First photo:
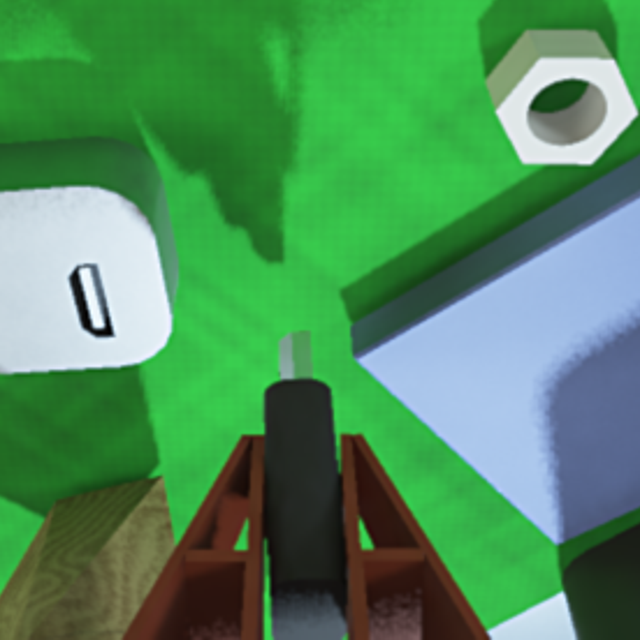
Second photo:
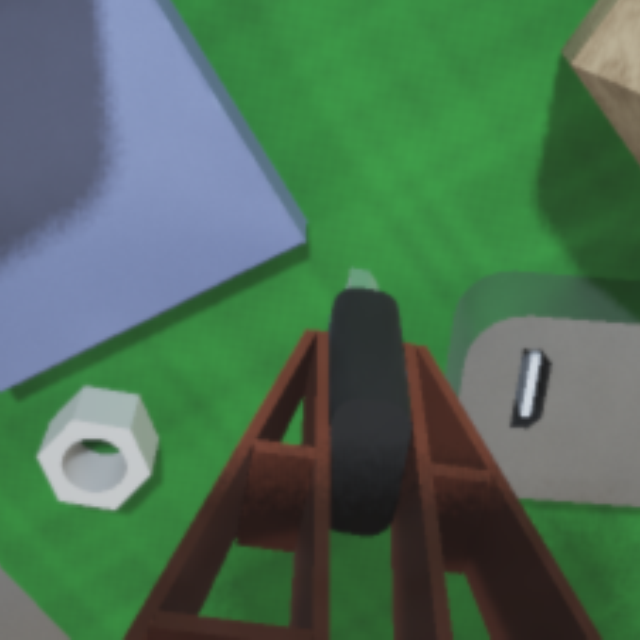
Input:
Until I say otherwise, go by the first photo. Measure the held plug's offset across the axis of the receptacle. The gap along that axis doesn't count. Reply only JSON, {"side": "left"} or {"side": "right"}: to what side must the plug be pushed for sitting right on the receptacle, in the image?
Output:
{"side": "left"}
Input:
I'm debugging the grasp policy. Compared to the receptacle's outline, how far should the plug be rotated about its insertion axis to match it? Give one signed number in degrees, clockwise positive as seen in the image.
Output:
-4°
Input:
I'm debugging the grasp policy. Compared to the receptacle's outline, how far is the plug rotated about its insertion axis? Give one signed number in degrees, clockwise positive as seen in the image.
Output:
4°
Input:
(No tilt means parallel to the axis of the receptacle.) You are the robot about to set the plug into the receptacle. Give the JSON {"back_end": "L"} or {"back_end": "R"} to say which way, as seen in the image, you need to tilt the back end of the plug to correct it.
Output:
{"back_end": "L"}
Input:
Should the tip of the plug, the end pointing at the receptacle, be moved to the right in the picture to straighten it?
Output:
Yes
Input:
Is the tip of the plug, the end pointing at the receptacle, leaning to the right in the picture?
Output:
No
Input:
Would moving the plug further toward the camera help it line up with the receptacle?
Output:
Yes
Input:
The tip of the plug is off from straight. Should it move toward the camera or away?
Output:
away
